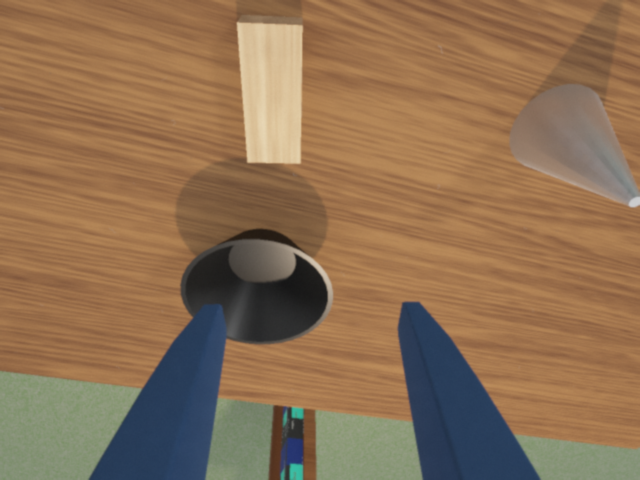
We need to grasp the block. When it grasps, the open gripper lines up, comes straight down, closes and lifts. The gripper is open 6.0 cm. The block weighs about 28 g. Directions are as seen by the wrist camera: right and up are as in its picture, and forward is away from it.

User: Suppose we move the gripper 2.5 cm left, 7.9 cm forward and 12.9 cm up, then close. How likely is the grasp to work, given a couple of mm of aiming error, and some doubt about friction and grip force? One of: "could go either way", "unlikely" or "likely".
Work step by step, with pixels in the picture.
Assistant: Open fingertips: [211, 45] and [324, 45]
Their height above the table: 1.1 cm
Way in: clear.
The fingers overlap it by 0.8 cm from their tips.
Width at the pads: 3.2 cm
Once gripped, the pads press on it head-on.
Weight: about 28 g
Center of mass: [273, 94], 2.7 cm horizontally from the middle of where it's gripped
The pads can hold that.
Answer: likely

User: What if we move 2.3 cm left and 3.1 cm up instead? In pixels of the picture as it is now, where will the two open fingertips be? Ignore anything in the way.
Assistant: [158, 226] and [334, 225]

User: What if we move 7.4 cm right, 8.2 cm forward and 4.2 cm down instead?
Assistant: [397, 366] and [507, 365]

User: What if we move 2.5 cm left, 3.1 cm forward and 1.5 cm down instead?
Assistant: [180, 339] and [325, 337]

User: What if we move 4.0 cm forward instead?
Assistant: [245, 300] and [382, 298]

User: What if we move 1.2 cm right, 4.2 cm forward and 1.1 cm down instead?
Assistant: [273, 324] and [408, 322]

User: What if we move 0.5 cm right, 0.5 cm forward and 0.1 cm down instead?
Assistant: [240, 317] and [410, 314]

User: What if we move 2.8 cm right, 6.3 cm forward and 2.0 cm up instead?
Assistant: [311, 253] and [432, 251]
